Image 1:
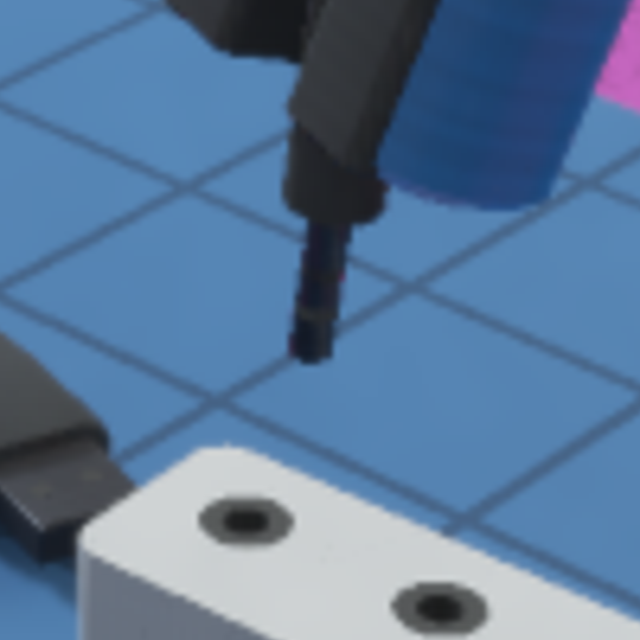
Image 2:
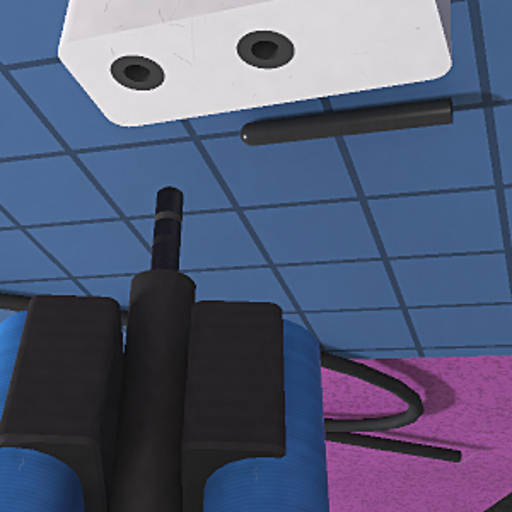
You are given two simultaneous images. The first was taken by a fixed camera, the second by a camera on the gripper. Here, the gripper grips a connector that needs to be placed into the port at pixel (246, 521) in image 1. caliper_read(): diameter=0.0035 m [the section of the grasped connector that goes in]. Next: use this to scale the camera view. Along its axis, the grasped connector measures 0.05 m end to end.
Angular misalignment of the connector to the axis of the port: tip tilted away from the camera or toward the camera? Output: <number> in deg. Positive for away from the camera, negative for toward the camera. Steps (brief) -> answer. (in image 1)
Tip at [308, 356]
10 mm back along its center line: [326, 245]
If it were straight, that would be at [314, 243]
The difference has a component of 1.4 px toward the camera
At about 6.55 px/mm, that's 1.4 / 6.55 = 0.2 mm
Its back end leans asin(0.2 / 10) = 1° that way, so its tip points away from the camera
Answer: 1
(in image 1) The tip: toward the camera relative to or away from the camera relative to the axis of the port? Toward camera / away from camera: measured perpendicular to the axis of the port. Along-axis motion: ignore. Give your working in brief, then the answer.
Image 1: tip at [308, 356], port at [246, 521]
Image 2: tip at [170, 191], port at [137, 73]
Let g be the gap along the axis, d the offset away from image 1's camera, and s the offset to the right in image 1
s ≈ 4.3 mm
In image 1 it looks 12.9 mm out along the axis: 0.83 g + 0.55 d = 12.9
In image 2 it looks 6.9 mm across the axis (right is positive): -0.93 d + 0.37 s = 6.9
Solving: g = 19.3 mm, d = -5.7 mm
Answer: toward
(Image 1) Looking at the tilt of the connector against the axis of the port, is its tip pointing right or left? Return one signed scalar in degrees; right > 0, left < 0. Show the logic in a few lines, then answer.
Tip at [308, 356]
10 mm back along its center line: [326, 245]
If it were straight, that would be at [314, 243]
The difference has a component of 12.0 px right
At about 13.26 px/mm, that's 12.0 / 13.26 = 0.9 mm
Its back end leans asin(0.9 / 10) = 5° that way, so its tip points left
Answer: -5
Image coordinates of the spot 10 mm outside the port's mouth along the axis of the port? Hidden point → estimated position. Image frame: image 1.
[250, 416]
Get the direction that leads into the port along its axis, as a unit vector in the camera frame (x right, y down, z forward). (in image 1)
[-0.03, 0.85, 0.52]
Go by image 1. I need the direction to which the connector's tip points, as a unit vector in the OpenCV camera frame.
[-0.12, 0.83, 0.54]
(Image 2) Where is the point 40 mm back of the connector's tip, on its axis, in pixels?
[147, 495]
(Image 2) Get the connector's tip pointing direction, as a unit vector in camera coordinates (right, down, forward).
[0.04, -0.86, 0.51]
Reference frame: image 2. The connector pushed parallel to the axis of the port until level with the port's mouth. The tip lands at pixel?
[187, 74]
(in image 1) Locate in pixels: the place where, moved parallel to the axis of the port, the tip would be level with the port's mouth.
[298, 563]
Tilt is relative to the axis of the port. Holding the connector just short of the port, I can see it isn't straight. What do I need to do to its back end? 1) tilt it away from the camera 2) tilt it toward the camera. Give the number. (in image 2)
1
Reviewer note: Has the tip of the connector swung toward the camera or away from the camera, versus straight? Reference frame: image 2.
The tip has swung 4° away from the camera.
